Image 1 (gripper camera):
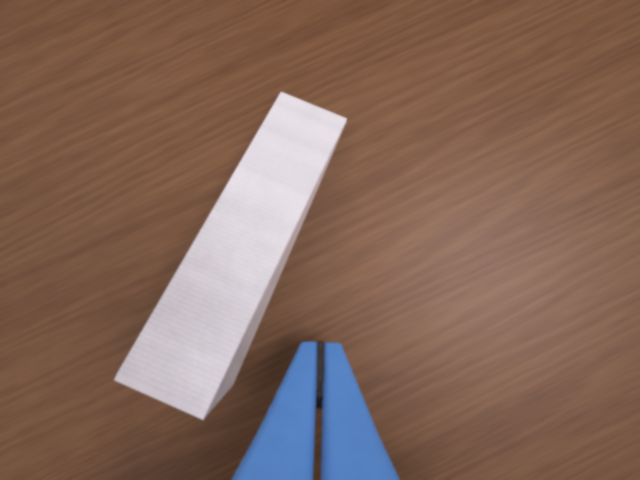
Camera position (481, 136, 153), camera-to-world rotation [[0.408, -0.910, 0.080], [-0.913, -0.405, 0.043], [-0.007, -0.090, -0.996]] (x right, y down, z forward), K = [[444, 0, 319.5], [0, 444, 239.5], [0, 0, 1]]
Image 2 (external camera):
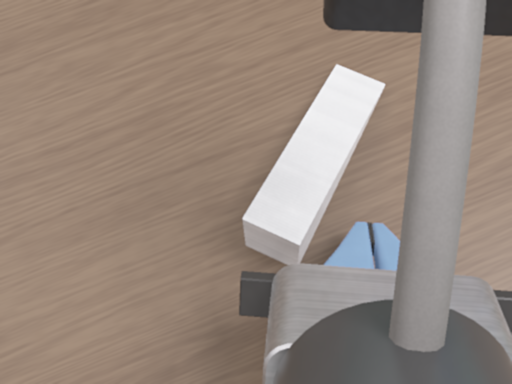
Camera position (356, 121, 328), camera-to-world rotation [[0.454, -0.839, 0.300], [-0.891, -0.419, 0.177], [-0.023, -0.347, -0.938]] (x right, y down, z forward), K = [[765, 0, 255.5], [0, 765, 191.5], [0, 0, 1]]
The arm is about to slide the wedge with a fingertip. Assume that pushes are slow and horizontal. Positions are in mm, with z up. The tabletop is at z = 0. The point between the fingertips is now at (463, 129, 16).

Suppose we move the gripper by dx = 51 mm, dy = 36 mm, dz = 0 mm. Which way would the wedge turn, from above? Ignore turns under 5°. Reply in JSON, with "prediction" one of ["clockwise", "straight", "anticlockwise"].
{"prediction": "anticlockwise"}

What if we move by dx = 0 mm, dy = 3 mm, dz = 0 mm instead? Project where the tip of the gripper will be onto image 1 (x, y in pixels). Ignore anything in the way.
(311, 342)
